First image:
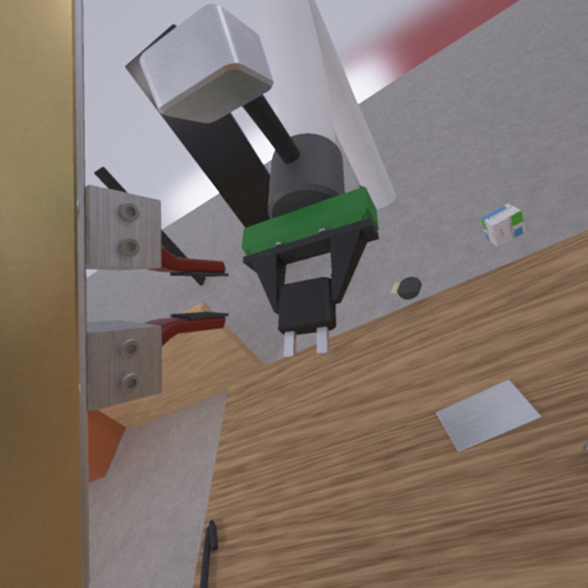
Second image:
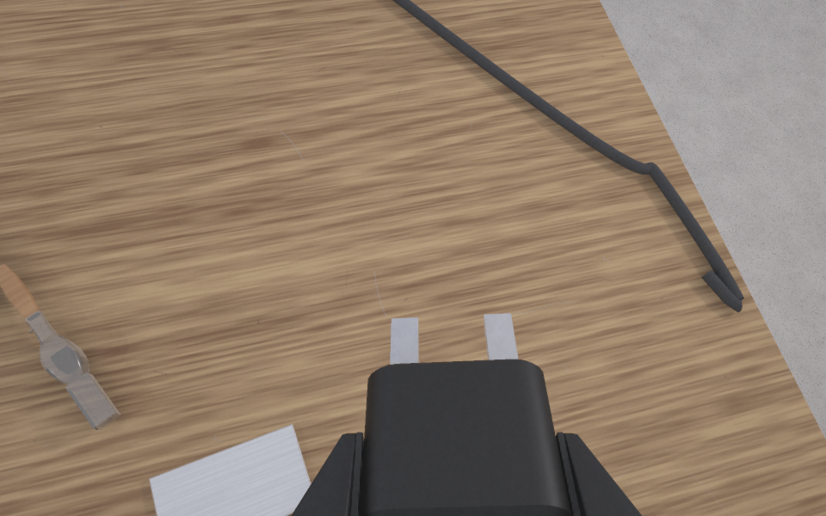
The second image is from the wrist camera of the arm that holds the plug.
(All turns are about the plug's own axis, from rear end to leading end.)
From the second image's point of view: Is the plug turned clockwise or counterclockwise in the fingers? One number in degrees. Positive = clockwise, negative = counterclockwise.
-4
